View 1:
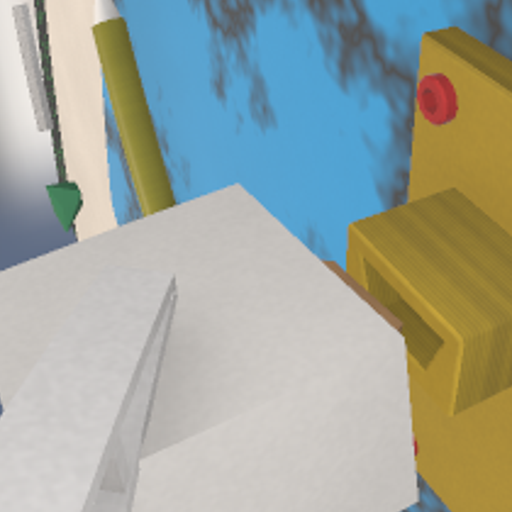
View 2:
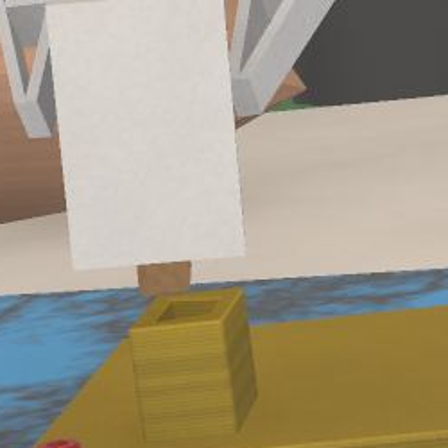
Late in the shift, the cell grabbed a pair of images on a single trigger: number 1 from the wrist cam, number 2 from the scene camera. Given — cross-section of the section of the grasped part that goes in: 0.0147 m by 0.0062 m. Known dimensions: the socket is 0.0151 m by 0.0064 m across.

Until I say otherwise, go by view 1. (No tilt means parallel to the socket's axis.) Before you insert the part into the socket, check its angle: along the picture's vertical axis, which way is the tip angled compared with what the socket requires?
Up

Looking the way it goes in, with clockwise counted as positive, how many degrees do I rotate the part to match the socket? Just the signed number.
+8

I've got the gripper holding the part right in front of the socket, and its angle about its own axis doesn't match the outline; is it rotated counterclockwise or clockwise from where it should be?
It's rotated 8° counterclockwise from where it should be.

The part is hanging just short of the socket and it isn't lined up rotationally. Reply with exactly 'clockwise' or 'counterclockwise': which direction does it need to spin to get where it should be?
clockwise

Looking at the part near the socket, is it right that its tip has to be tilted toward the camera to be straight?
No

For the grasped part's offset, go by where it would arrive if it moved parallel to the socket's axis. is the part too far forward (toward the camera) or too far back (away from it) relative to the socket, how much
too far forward, 1.2 mm

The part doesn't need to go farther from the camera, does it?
Yes, it does.

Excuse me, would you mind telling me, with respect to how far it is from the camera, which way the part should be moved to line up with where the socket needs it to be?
Farther from the camera

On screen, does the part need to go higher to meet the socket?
No

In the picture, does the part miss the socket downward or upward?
It misses upward in the picture.

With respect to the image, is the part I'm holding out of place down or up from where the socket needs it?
up
